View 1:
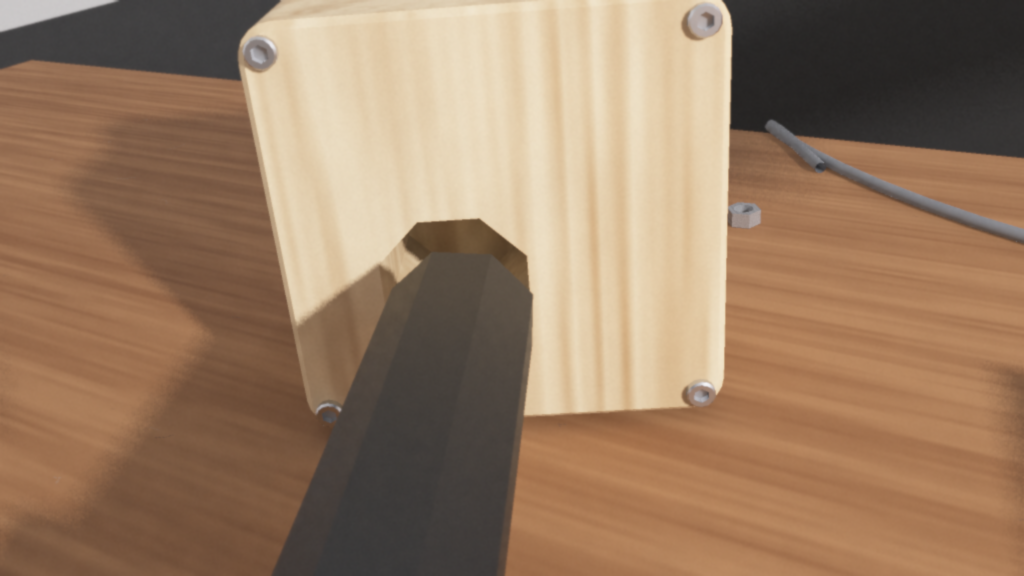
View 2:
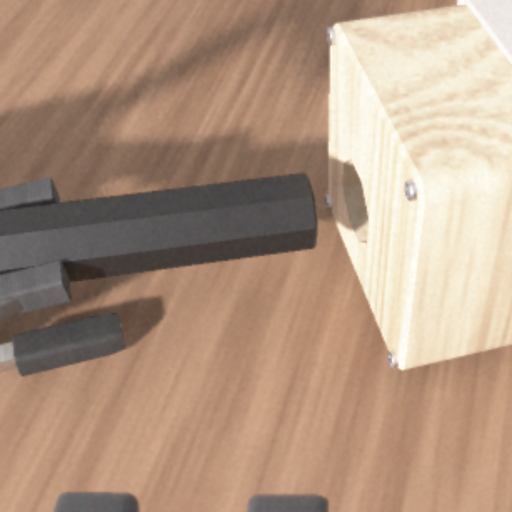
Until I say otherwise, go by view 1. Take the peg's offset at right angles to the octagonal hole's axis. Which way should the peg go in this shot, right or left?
It should go left.
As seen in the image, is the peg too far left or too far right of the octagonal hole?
Too far right
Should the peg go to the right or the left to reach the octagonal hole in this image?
The left
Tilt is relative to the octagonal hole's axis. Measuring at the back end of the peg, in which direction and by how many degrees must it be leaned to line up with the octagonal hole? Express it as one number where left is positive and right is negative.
-4°
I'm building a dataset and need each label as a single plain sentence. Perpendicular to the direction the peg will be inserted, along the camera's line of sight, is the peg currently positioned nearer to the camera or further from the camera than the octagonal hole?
It is positioned nearer to the camera.
